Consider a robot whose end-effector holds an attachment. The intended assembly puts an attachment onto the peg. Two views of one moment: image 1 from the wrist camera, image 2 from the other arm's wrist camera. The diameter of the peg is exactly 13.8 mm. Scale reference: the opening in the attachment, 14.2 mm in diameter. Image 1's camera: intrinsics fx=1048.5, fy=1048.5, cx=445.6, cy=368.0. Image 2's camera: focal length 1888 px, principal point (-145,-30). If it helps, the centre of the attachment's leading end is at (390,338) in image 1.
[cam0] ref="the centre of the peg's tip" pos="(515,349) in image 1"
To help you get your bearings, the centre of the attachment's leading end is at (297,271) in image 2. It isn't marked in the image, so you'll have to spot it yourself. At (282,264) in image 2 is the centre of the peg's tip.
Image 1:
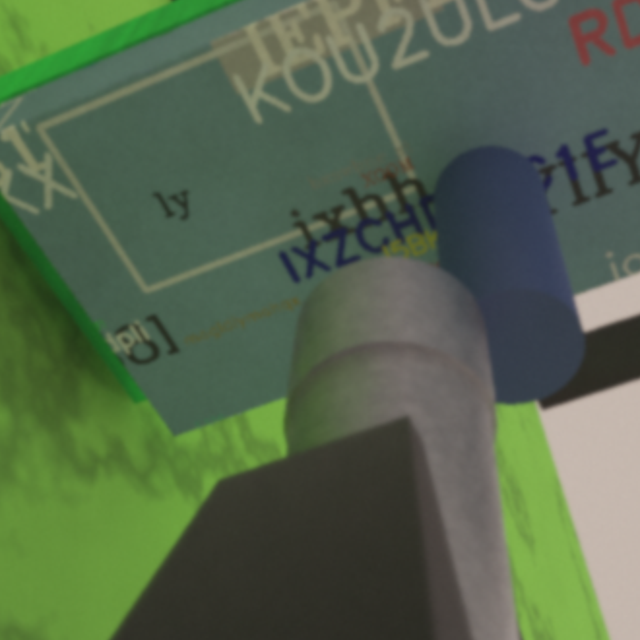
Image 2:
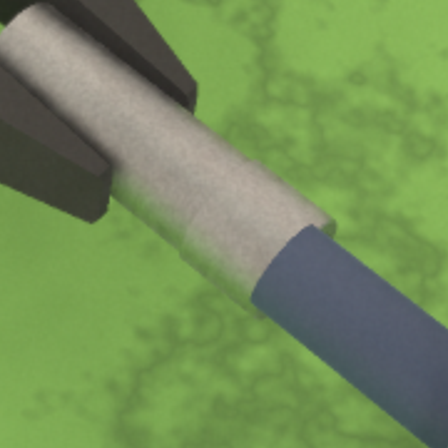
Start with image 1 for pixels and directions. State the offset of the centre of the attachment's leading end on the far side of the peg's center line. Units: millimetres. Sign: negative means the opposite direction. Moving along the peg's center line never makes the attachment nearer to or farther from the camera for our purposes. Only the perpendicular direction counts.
-3
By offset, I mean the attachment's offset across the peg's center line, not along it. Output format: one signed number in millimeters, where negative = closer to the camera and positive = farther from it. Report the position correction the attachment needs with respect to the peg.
3
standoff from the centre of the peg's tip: 0 mm
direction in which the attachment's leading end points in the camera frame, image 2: [0.69, 0.56, -0.45]
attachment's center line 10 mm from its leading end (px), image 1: (391,400)
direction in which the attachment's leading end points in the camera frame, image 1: [-0.04, -0.57, 0.82]
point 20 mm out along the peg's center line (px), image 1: (538,484)
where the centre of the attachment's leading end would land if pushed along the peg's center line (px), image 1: (390,337)
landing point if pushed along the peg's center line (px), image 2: (298,272)
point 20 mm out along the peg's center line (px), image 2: (170,175)
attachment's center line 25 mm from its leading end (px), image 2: (163,165)
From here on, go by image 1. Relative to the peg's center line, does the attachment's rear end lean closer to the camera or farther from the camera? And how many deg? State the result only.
0 degrees
